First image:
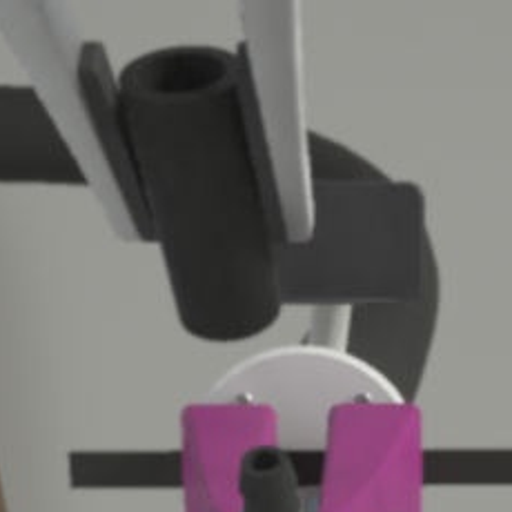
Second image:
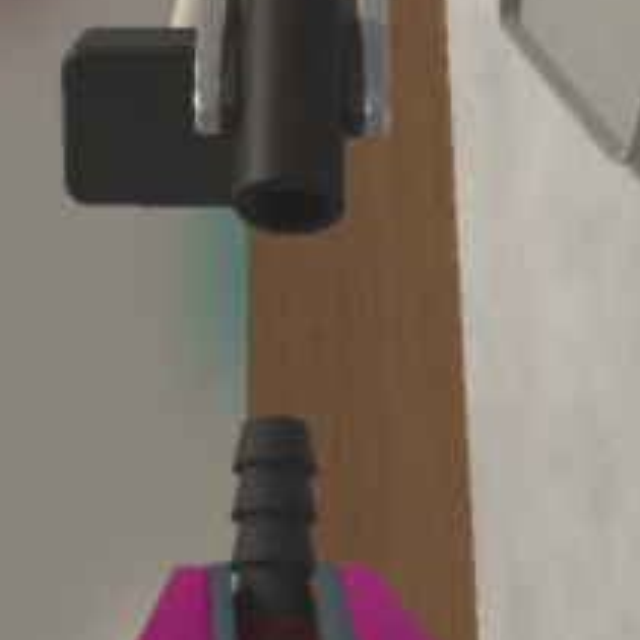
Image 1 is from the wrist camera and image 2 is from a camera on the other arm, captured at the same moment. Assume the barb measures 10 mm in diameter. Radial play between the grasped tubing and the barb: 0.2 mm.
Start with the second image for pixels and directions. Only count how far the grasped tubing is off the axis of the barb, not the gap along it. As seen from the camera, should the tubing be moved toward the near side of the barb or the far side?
far
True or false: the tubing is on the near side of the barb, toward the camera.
True
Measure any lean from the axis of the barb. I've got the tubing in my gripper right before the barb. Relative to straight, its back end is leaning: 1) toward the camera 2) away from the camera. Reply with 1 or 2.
2
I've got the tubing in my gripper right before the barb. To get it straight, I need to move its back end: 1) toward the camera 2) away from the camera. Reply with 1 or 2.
1
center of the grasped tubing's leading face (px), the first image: (230, 311)
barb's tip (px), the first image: (264, 460)
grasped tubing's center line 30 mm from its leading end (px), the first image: (188, 106)
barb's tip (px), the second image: (274, 426)
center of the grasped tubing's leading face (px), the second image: (289, 209)
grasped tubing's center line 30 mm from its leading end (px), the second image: (293, 26)
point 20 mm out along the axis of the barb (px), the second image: (276, 269)
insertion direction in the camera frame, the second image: [-0.05, 0.82, -0.57]
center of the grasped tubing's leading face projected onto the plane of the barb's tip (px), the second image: (288, 424)
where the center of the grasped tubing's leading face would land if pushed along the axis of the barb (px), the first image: (255, 457)
